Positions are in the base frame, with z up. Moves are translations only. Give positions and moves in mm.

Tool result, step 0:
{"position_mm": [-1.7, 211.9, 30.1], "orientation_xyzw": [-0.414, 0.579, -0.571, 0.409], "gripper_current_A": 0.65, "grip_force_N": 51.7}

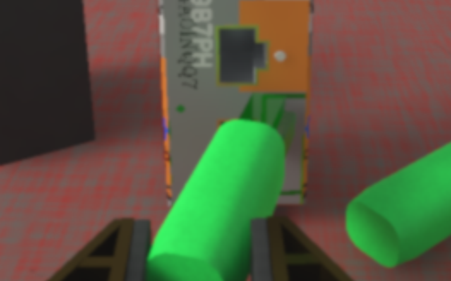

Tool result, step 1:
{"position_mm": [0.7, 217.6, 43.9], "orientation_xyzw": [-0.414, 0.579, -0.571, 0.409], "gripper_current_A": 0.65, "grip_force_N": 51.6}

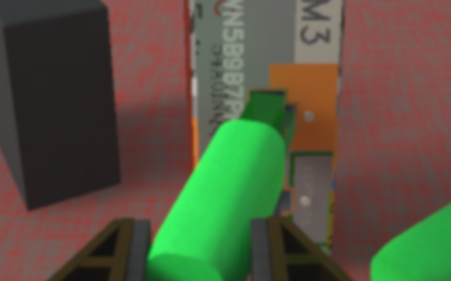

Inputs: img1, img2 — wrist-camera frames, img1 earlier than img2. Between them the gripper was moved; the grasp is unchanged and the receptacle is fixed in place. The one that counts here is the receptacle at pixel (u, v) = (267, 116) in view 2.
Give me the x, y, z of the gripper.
[0.7, 217.6, 43.9]
